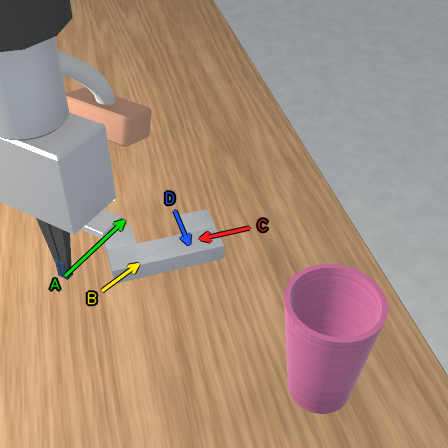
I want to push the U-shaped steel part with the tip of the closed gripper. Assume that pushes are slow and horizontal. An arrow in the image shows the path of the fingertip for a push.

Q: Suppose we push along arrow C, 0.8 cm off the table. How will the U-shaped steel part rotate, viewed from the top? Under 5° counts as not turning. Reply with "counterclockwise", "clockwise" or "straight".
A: straight
